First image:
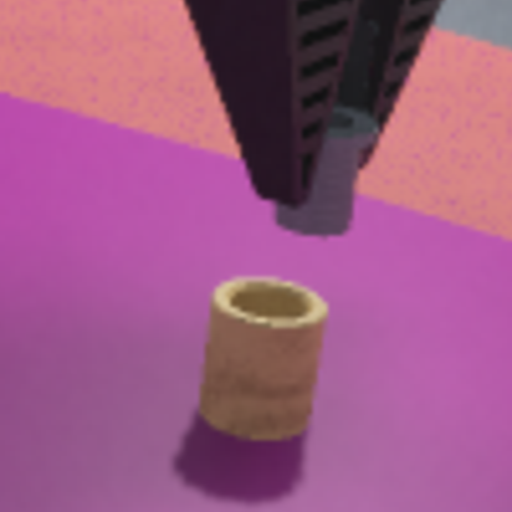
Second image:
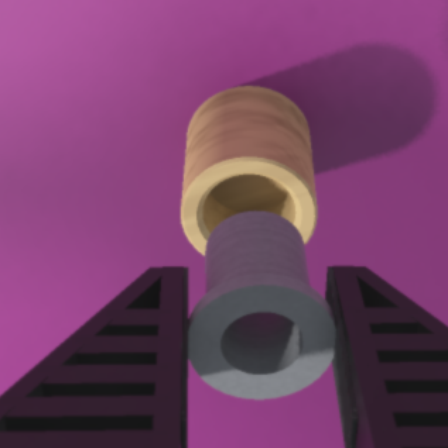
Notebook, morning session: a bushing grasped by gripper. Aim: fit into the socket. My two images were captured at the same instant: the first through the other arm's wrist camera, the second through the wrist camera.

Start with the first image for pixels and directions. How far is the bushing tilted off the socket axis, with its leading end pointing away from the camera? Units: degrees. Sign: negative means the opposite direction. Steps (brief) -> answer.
If it were straight, the bushing would be seen about 70° from end-on
It's seen about 68° from end-on
Its rear end leans 70 - 68 = 2° nearer to the camera, so its leading end points further from the camera
Answer: 2

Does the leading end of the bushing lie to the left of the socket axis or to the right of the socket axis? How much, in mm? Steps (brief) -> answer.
Leading end at (311, 221), socket at (269, 300)
Gap along the axis ≈ 15.7 mm
Pushed straight in, it lands at (298, 311)
Its miss has a component of 30.2 px to the right
Scale that way ≈ 6.15 px/mm
Offset = 30.2 / 6.15 = 4.9 mm
Answer: Right, 4.9 mm

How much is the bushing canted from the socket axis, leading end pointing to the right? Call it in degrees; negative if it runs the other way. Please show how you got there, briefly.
Leading end at (311, 221)
10 mm back along its center line: (318, 161)
If it were straight, that would be at (320, 161)
The difference has a component of 1.3 px to the left
At about 6.47 px/mm, that's 1.3 / 6.47 = 0.2 mm
Its rear end leans asin(0.2 / 10) = 1° that way, so its leading end points to the right
Answer: 1

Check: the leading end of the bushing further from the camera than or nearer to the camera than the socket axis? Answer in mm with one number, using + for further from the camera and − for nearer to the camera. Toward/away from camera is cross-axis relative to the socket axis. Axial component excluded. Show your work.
The first image: leading end at (311, 221), socket at (269, 300)
The second image: leading end at (255, 251), socket at (249, 216)
Let g be the gap along the axis, d the offset away from the first image's camera, and s the offset to the right in the first image
s ≈ 4.9 mm
In the first image it looks 13.3 mm out along the axis: 0.92 g + 0.4 d = 13.3
In the second image it looks 0.7 mm across the axis (right is positive): -0.92 d - 0.39 s = 0.7
Solving: g = 15.7 mm, d = -2.8 mm
Answer: -2.8
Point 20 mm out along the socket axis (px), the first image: (285, 185)
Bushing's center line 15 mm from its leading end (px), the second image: (261, 332)
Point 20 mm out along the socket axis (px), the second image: (249, 309)
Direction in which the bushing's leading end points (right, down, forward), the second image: [-0.05, -0.51, 0.86]
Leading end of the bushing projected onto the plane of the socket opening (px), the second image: (254, 182)
